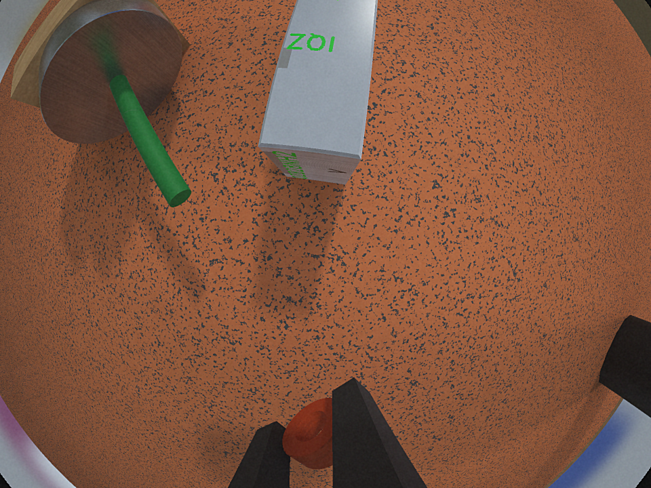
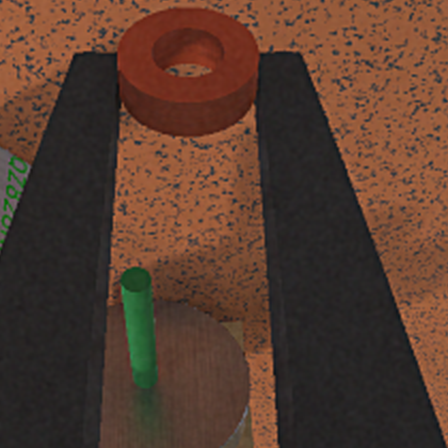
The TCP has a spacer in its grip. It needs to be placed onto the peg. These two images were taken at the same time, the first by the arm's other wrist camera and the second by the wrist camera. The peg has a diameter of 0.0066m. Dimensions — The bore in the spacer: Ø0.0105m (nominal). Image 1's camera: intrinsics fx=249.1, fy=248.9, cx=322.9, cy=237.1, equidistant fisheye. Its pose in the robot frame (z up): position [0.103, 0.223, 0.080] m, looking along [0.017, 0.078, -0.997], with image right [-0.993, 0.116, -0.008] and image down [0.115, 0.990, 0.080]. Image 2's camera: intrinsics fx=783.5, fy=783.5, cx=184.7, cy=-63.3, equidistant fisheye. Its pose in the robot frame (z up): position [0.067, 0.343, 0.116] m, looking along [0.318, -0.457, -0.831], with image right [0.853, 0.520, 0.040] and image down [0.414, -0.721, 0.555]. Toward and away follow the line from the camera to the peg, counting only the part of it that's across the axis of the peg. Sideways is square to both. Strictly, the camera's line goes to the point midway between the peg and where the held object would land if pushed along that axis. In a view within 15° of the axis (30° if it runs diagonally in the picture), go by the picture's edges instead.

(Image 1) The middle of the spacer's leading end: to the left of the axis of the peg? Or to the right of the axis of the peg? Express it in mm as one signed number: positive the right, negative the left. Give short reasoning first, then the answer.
Leading end at (310, 425), peg at (180, 198)
Gap along the axis ≈ 65.0 mm
Pushed straight on, it lands at (139, 227)
Its miss has a component of 50.2 px to the left
Scale that way ≈ 4.01 px/mm
Offset = 50.2 / 4.01 = 12.5 mm
Answer: -12.5
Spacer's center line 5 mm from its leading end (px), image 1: (322, 435)
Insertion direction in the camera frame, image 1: [-0.62, -0.79, -0.06]
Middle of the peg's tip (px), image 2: (135, 279)
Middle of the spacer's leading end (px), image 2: (187, 87)
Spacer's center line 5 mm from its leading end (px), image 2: (188, 63)
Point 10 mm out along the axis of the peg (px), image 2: (133, 254)
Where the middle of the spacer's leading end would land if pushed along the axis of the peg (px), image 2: (187, 304)
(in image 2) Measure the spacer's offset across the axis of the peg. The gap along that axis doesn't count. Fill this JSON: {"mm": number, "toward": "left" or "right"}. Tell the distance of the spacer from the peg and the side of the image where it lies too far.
{"mm": 10.5, "toward": "right"}
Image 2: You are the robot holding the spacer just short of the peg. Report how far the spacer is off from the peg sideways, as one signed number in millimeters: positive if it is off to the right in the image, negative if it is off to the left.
+10.5 mm
